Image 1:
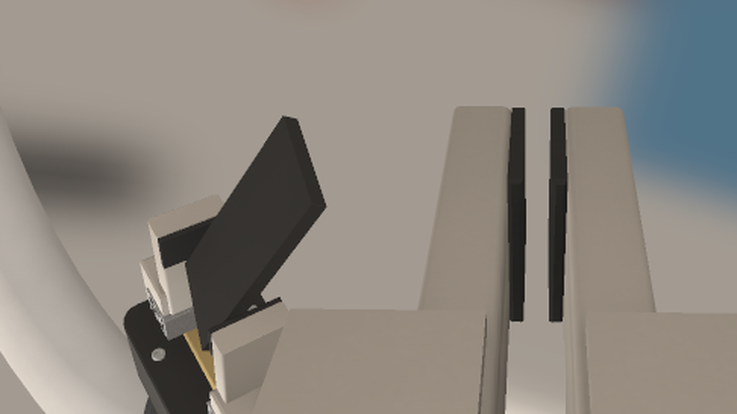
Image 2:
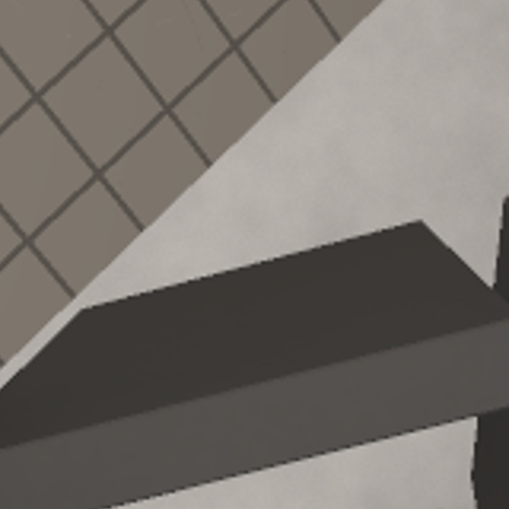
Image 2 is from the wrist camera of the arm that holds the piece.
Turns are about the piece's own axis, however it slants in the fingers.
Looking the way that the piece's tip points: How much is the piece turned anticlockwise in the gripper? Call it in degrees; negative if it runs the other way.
15
